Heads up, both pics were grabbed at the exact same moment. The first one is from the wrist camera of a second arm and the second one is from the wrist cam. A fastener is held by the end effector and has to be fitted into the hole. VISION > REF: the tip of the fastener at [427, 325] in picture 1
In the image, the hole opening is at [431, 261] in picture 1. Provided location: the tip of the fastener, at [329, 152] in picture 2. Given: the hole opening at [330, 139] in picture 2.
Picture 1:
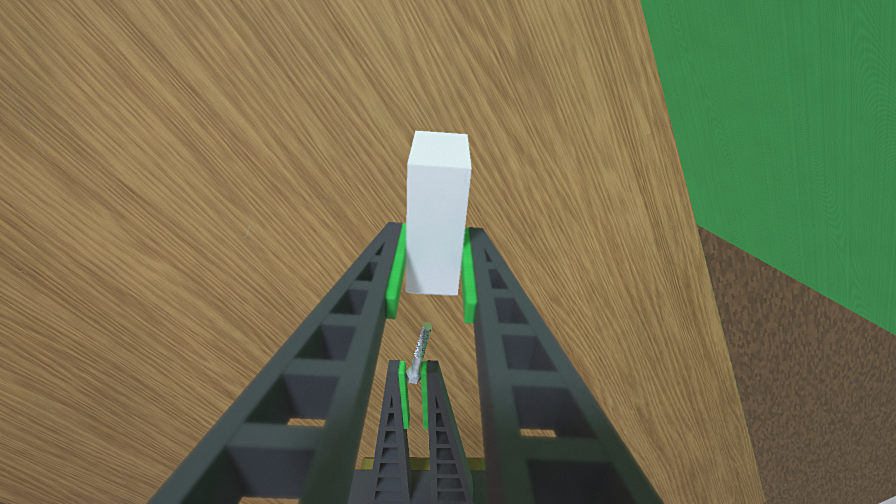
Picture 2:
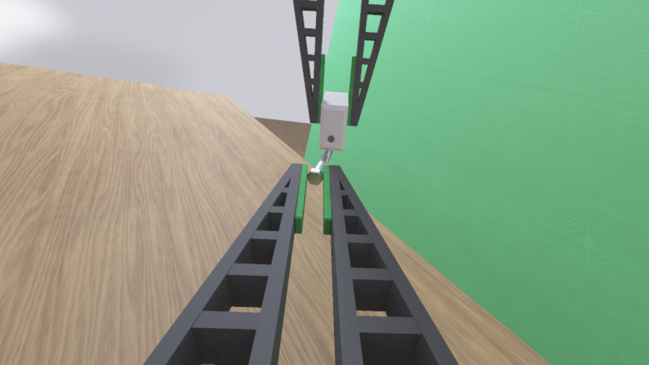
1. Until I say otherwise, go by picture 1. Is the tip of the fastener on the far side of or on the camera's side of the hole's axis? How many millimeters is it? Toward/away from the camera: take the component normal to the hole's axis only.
camera's side, 3.1 mm
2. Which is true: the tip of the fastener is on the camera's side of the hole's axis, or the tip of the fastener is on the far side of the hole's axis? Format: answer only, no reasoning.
camera's side
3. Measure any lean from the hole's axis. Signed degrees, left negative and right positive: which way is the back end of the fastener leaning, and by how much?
-9°
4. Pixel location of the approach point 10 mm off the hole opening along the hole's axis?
[429, 284]
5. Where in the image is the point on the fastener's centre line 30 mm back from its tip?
[413, 376]
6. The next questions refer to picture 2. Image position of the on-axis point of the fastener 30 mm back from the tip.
[314, 177]
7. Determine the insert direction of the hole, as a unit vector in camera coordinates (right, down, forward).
[0.06, -0.47, 0.88]
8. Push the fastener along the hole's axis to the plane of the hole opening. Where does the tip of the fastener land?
[331, 134]
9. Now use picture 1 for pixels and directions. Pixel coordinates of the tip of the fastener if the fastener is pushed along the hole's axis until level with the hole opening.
[430, 266]
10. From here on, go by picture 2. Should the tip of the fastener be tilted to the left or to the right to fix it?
The tip should be tilted to the left.
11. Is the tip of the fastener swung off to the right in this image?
Yes.
